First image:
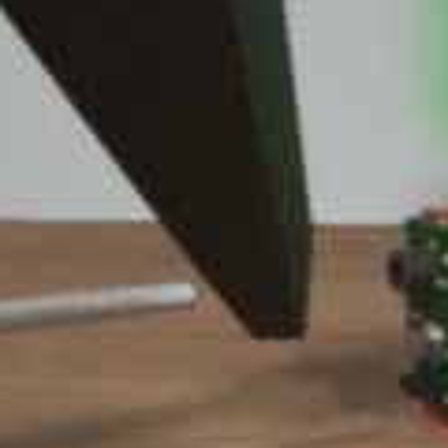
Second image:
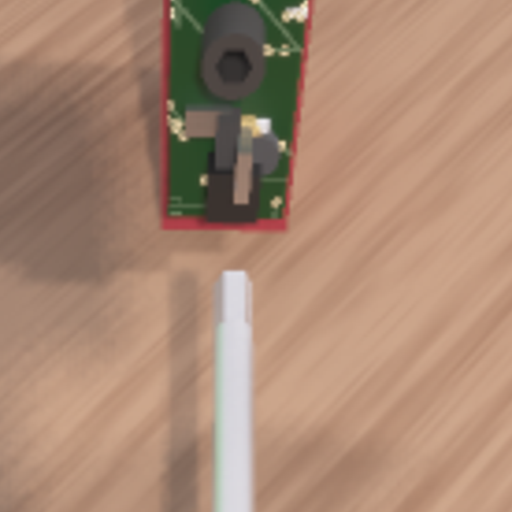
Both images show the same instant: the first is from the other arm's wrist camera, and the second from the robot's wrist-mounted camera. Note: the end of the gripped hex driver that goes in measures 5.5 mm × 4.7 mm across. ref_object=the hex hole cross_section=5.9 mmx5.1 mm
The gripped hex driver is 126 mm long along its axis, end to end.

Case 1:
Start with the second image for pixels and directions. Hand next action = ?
It's lined up and straight, so slide it straight in.
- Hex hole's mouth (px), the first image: [396, 271]
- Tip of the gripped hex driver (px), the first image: [192, 295]
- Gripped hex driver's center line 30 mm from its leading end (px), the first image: [31, 314]
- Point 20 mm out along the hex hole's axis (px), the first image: [314, 281]
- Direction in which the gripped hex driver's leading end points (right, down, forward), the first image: [0.85, -0.14, 0.51]
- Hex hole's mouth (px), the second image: [233, 67]
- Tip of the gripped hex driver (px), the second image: [233, 283]
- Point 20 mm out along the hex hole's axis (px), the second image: [233, 154]
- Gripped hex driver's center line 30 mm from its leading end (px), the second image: [233, 449]
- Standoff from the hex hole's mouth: 46 mm
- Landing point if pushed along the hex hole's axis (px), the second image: [233, 68]
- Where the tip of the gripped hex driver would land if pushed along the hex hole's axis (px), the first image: [396, 272]
